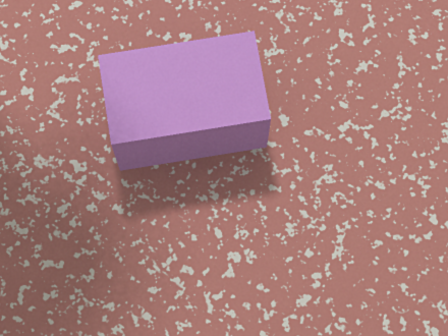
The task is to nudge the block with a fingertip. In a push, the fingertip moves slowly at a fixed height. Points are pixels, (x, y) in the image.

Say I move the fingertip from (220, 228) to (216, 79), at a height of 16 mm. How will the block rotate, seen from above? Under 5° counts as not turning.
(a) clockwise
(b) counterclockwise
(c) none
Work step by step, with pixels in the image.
In the image, it goes mostly up.
The center of mass is at (185, 102).
The push's line passes right of the center of mass.
Pushing up, right of the center of mass, turns it counterclockwise.
Answer: b
